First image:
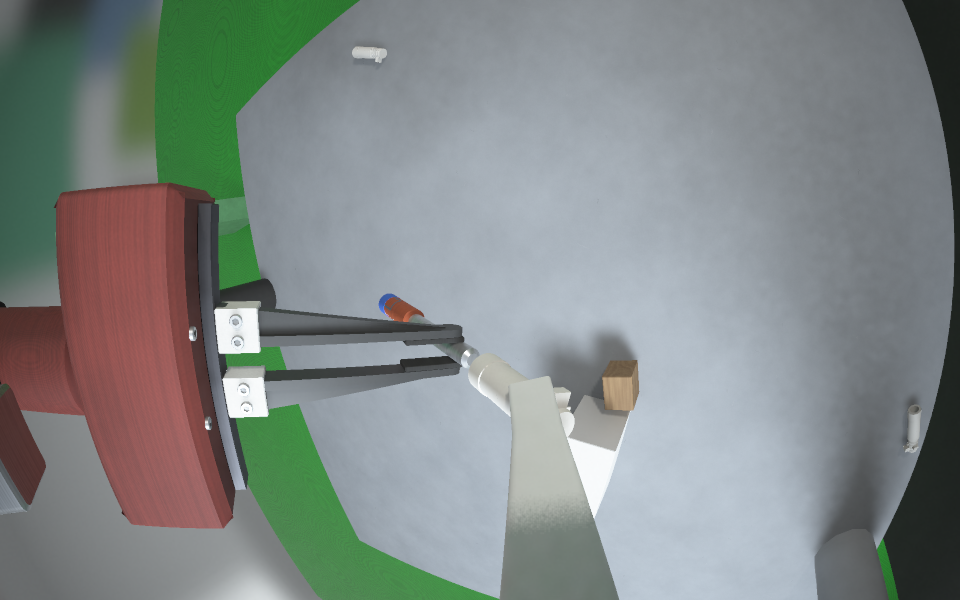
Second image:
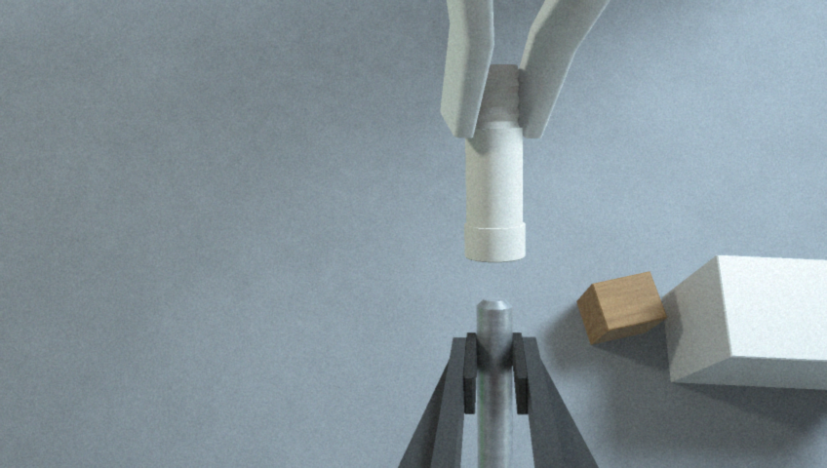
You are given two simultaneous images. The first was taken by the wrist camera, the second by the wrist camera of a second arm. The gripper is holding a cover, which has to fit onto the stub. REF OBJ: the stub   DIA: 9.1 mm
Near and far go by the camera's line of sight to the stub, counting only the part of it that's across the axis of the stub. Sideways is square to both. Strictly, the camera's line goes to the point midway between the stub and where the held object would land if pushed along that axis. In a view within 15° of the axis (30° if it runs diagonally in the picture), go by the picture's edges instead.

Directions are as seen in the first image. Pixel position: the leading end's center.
(485, 370)
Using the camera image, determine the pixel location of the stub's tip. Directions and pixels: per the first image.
(472, 359)
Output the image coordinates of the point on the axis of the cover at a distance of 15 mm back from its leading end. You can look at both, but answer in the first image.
(505, 386)
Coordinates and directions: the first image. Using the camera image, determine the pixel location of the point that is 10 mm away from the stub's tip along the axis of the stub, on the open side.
(486, 368)
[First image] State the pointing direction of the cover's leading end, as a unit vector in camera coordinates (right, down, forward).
[-0.47, -0.23, 0.85]
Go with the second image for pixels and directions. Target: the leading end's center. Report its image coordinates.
(494, 256)
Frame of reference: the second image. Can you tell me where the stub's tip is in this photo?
(494, 299)
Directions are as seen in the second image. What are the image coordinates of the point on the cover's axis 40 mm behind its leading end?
(493, 93)
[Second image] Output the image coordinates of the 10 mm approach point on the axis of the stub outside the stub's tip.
(494, 260)
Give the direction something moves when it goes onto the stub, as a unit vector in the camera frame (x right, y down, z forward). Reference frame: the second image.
[0.01, 1.00, 0.06]
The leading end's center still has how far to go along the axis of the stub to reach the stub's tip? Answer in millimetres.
11.1 mm
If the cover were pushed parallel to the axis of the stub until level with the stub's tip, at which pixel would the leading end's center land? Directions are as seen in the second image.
(494, 300)
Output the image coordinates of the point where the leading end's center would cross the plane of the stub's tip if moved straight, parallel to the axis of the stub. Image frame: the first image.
(469, 360)
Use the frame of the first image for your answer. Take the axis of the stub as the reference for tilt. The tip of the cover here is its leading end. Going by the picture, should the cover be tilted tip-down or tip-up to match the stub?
tip-down
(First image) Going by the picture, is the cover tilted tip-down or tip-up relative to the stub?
tip-up
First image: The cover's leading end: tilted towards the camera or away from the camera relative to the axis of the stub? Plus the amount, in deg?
Away, 4.8 deg
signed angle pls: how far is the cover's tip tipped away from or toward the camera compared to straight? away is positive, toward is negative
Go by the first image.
+4.8°
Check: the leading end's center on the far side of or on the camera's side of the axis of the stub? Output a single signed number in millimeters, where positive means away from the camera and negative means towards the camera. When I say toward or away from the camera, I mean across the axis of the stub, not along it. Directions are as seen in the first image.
-1.1
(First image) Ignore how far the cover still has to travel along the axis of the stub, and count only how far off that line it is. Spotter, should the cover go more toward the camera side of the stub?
No
